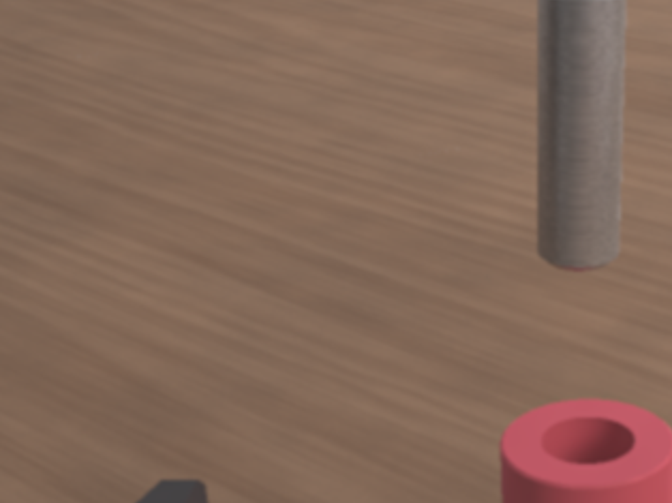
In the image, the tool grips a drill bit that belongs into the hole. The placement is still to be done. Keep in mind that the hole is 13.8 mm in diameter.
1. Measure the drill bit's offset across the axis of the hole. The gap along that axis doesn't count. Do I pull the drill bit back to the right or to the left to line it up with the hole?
right
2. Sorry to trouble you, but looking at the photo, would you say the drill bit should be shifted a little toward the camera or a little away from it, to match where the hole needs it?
away
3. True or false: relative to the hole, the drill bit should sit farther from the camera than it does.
True
